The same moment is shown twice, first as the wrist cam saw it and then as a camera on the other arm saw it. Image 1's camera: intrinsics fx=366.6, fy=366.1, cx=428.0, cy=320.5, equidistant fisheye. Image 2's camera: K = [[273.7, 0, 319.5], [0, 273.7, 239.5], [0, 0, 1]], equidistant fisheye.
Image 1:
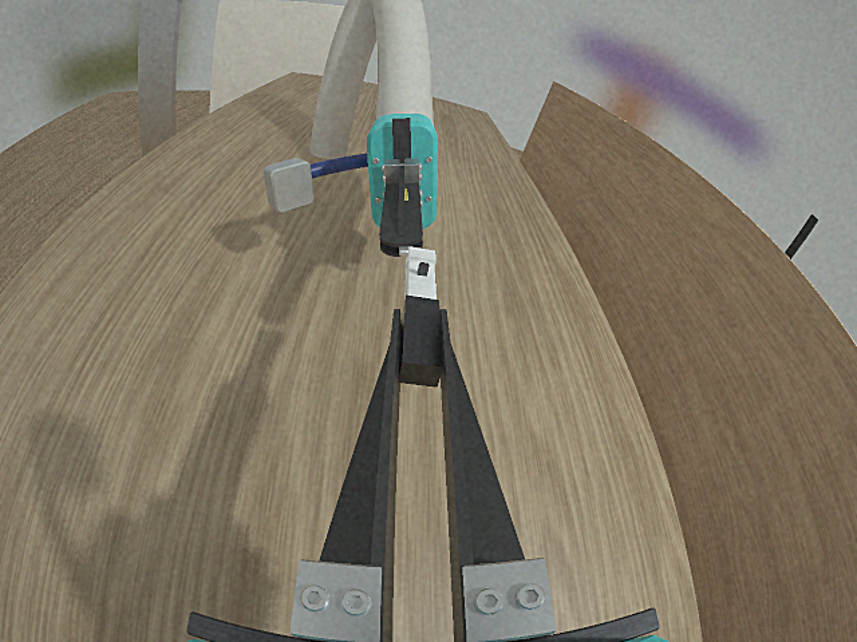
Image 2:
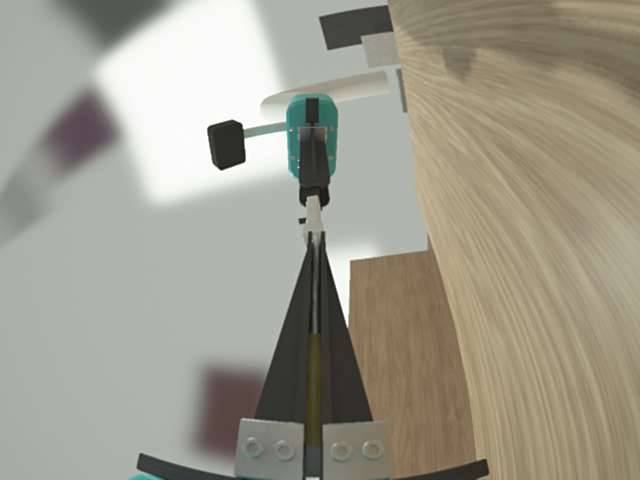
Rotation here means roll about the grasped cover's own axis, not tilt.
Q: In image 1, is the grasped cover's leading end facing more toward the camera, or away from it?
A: away
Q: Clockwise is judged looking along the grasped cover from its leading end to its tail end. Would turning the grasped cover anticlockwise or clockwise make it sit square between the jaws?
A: clockwise
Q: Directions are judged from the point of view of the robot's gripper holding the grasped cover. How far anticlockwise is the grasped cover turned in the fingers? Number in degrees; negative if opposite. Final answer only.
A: -11
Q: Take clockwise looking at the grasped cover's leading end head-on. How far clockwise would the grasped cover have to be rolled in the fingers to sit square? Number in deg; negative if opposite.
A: 11
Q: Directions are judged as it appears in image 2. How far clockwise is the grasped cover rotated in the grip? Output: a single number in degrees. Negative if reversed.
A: -11
